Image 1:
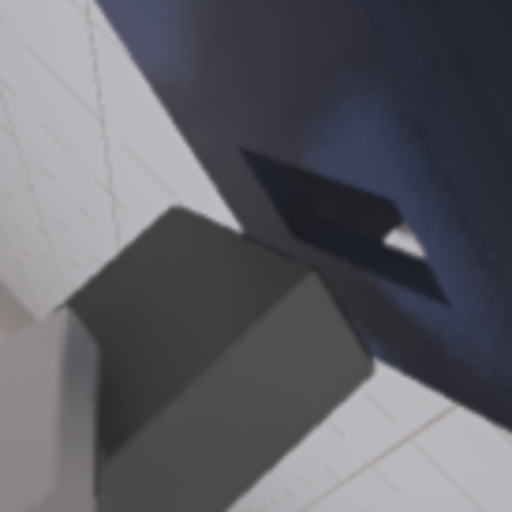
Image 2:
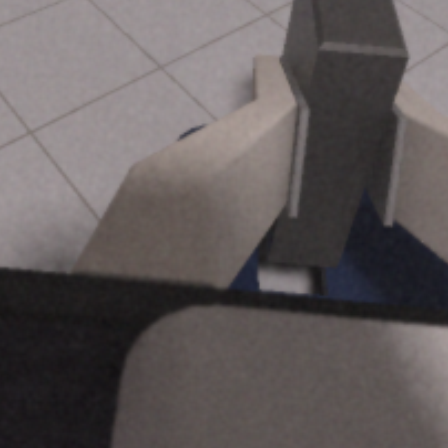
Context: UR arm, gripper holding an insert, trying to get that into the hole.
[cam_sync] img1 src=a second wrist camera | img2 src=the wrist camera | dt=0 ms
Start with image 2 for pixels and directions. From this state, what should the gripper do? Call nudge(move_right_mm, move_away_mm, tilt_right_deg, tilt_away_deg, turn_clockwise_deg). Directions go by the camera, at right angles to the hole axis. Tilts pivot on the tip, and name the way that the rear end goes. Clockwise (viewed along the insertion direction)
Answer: nudge(-0.2, -0.1, 0, 0, 0)
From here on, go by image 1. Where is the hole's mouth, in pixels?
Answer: (337, 221)
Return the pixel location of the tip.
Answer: (273, 276)
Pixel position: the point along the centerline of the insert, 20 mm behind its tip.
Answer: (126, 410)
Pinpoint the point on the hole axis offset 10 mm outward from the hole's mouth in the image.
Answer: (264, 287)
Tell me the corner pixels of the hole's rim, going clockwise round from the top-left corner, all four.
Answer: (236, 145), (393, 200), (453, 309), (293, 238)
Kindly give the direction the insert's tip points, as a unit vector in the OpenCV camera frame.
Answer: [0.74, -0.67, 0.08]
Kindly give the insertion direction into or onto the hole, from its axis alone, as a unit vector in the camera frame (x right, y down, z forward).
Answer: [0.74, -0.67, 0.08]
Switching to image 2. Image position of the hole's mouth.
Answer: (289, 232)
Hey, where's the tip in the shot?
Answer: (296, 207)
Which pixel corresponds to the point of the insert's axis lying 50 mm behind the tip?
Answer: (343, 26)
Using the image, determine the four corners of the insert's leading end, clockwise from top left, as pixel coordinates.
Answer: (266, 156), (318, 161), (331, 266), (271, 260)
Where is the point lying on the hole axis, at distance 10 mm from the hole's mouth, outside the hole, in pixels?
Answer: (296, 203)
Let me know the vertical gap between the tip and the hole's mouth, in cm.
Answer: 0.86 cm
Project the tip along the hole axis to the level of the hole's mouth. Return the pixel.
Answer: (290, 232)
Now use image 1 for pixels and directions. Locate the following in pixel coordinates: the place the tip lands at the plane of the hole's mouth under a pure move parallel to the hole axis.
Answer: (335, 220)
